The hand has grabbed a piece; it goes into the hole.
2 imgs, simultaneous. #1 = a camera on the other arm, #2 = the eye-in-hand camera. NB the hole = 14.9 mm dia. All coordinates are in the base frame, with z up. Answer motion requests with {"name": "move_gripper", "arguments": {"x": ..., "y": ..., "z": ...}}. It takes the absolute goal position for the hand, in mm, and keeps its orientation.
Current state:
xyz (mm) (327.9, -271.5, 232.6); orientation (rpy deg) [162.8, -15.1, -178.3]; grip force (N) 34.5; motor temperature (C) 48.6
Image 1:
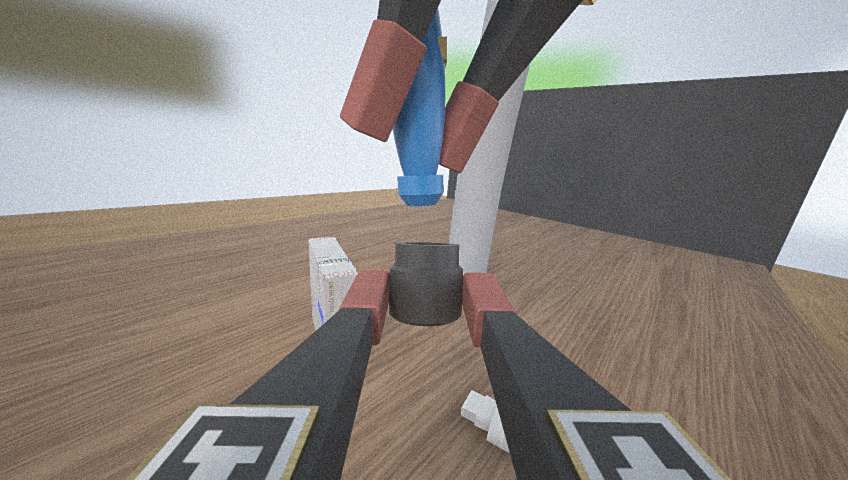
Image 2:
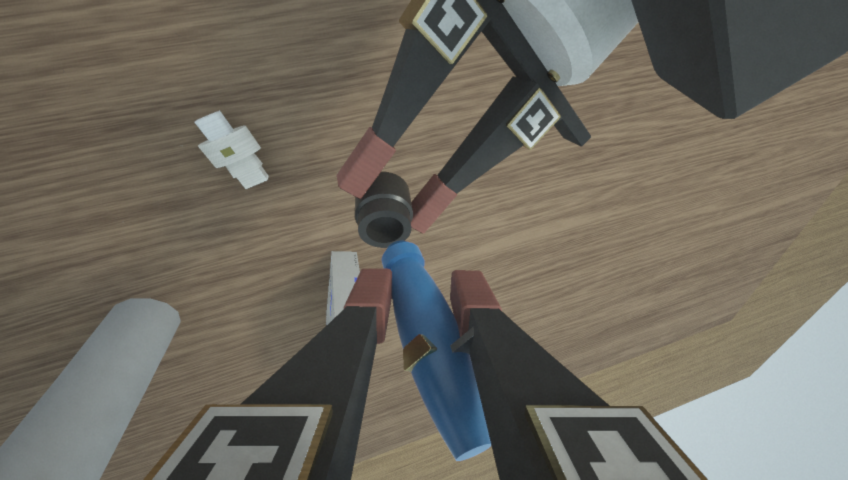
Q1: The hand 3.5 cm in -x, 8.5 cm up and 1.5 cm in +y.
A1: {"name": "move_gripper", "arguments": {"x": 292.9, "y": -256.5, "z": 317.6}}

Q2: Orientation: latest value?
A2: [162.8, -15.1, -178.3]
